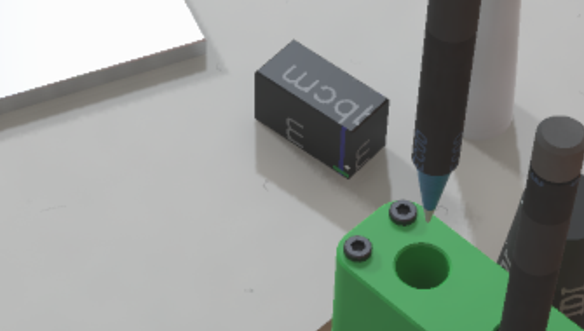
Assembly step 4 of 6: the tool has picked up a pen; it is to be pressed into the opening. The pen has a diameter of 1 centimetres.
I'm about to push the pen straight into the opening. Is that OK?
Yes. It's lined up and straight, so push it straight in.
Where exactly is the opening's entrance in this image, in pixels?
(422, 266)
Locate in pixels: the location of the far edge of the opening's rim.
(425, 244)
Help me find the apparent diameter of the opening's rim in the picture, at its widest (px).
54
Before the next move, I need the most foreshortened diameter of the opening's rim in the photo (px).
43
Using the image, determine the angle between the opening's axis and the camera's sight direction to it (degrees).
37
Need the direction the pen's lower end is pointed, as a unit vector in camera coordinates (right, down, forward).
[-0.03, 0.59, 0.81]
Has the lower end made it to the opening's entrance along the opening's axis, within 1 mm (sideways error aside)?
No
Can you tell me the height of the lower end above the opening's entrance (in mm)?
17.0
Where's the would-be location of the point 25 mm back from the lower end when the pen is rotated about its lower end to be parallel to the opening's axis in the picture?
(436, 146)
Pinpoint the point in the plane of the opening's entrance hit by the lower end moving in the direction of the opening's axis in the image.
(422, 267)
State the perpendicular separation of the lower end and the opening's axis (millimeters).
0.4
